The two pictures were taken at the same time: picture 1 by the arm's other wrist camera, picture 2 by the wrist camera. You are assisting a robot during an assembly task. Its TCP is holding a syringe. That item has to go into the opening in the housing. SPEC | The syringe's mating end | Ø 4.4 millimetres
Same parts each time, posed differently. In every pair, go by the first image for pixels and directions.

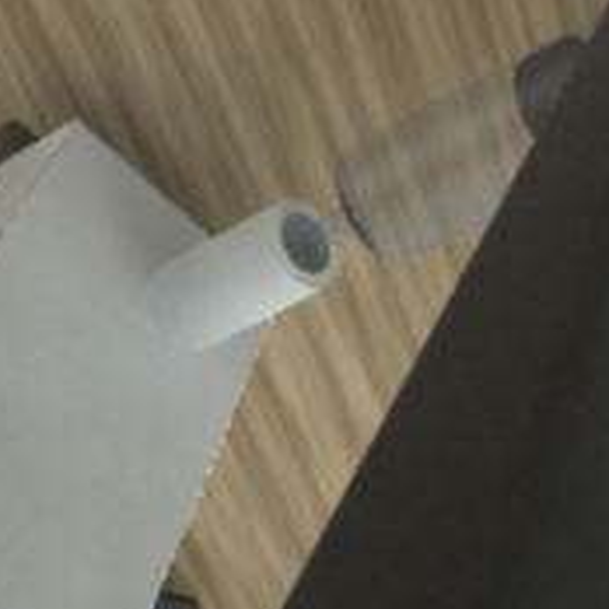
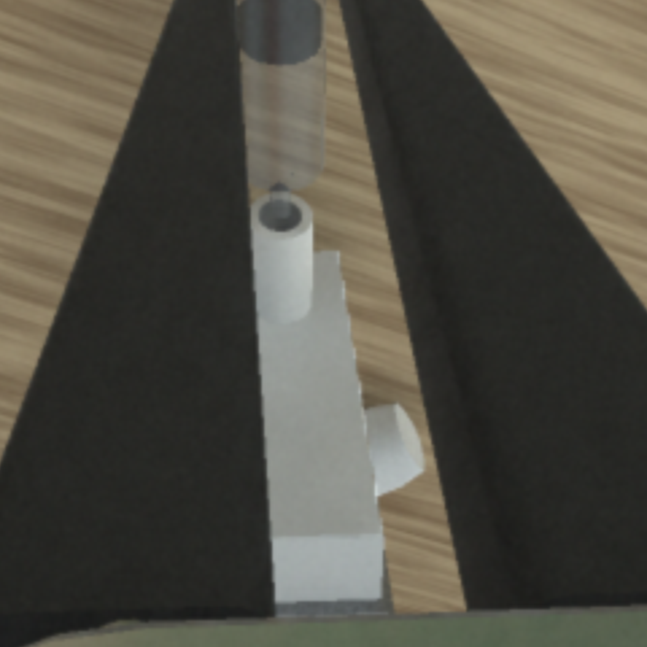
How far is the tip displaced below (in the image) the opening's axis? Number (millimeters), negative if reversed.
0.0
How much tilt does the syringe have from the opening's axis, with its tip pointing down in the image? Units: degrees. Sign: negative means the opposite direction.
0
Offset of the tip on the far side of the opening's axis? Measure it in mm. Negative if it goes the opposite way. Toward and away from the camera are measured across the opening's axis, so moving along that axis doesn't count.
0.0
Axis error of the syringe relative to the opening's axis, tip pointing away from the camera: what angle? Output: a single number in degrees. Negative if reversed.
0
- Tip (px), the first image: (310, 240)

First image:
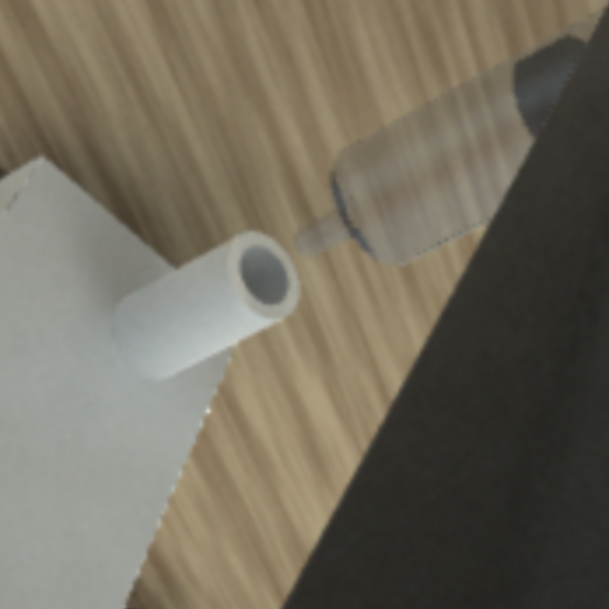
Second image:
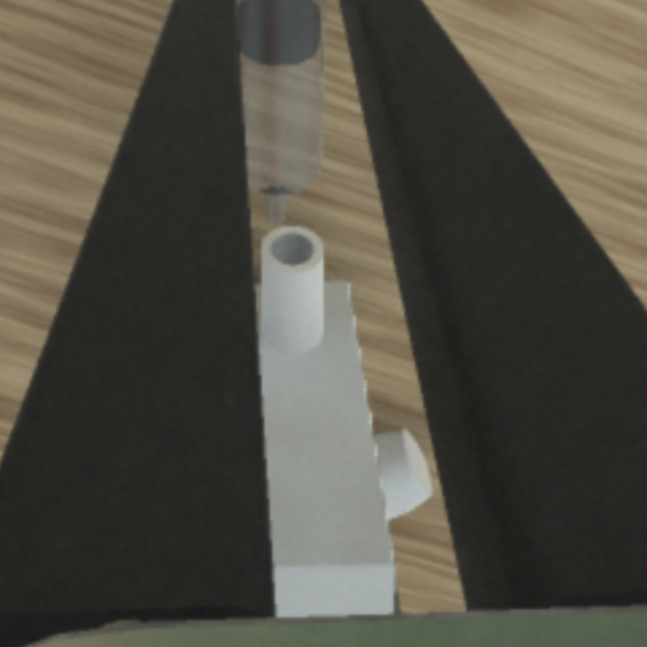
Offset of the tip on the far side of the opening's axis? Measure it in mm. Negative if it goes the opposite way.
-4.6
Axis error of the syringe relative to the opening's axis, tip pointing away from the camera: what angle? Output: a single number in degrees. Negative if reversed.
-1
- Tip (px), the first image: (303, 243)
